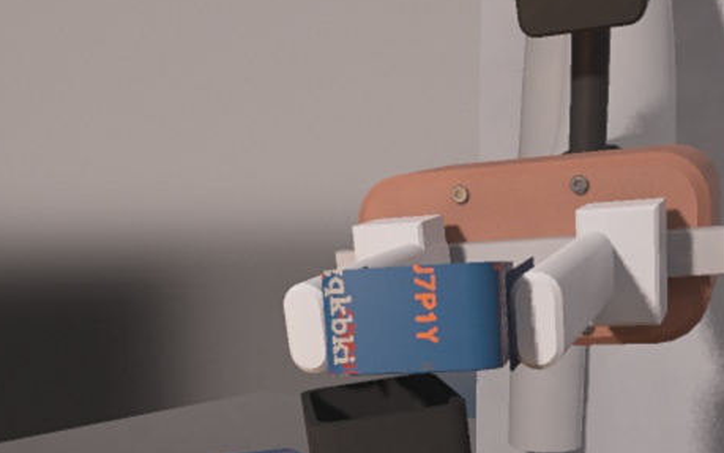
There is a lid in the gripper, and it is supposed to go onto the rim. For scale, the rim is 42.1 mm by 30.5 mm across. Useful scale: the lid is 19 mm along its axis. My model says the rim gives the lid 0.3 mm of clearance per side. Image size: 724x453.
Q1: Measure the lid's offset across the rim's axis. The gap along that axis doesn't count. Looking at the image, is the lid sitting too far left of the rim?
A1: No

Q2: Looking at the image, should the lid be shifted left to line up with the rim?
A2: Yes

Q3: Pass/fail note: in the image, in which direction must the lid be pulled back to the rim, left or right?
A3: Left

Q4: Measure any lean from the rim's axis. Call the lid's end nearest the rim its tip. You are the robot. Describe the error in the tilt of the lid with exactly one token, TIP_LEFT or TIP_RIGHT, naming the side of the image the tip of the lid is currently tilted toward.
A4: TIP_LEFT

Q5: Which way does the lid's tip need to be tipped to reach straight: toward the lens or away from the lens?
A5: Away from the lens, by 4°.

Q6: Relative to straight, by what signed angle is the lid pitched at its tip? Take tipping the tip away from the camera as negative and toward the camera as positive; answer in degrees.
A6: +4°

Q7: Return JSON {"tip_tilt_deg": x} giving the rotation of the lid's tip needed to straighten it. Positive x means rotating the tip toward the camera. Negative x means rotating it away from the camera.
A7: {"tip_tilt_deg": -4}
